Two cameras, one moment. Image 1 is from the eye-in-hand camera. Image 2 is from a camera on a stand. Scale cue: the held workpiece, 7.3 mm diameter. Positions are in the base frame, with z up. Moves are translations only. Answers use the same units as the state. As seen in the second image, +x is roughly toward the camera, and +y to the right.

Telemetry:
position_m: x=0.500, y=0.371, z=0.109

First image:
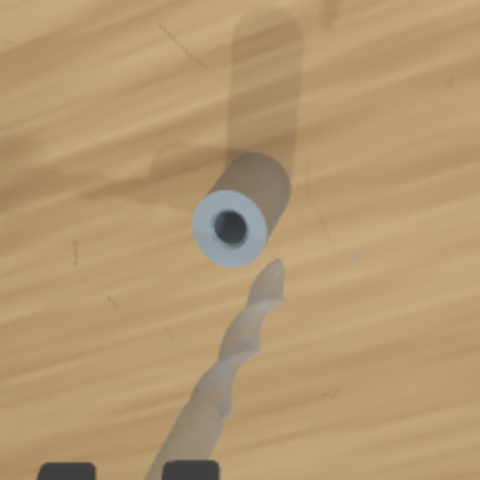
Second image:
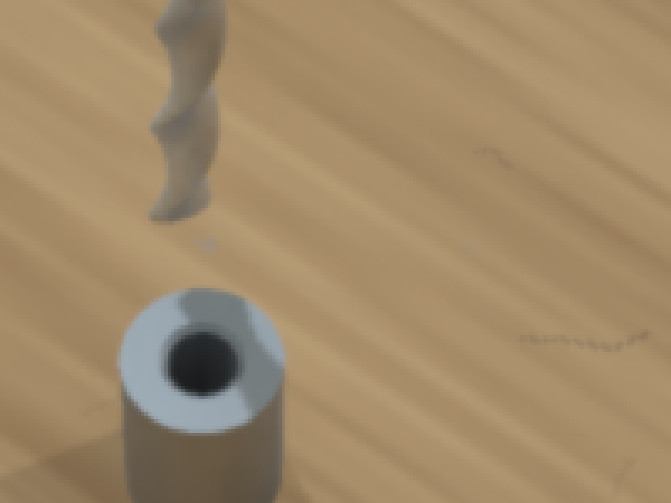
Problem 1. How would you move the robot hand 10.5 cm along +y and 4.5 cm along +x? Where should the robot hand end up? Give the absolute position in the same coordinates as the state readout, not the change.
x=0.545, y=0.476, z=0.109
